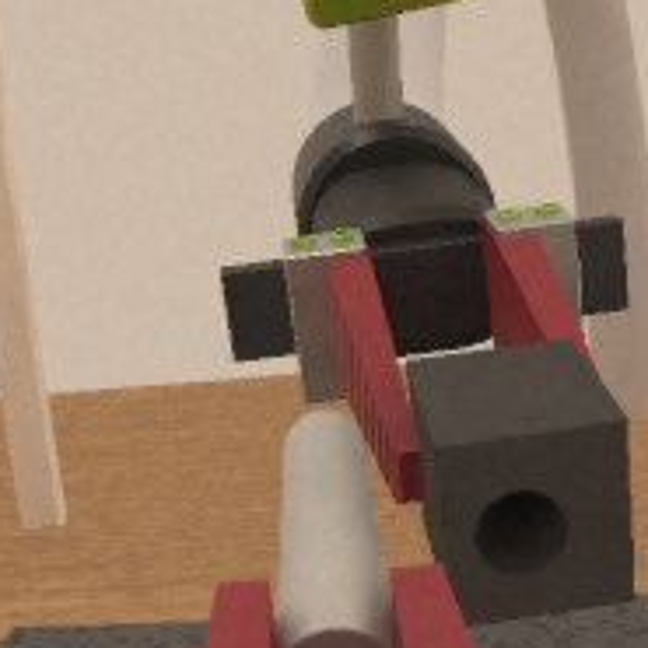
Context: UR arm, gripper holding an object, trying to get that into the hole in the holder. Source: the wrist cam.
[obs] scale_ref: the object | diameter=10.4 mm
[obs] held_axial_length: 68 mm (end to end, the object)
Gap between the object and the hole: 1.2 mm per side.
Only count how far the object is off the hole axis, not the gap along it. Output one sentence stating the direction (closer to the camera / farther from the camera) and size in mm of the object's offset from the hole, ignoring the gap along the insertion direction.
The object is 21 mm closer to the camera.
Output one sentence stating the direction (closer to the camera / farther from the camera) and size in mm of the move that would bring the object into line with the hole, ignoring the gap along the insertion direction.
Move it 21 mm farther from the camera.
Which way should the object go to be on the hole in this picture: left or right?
right
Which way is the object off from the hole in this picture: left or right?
left
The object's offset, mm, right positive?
-22 mm
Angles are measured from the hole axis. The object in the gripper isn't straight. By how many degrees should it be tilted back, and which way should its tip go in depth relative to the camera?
5.5°, tip toward the camera
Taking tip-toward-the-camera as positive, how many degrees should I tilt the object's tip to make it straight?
5.5 degrees
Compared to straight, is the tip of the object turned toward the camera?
No
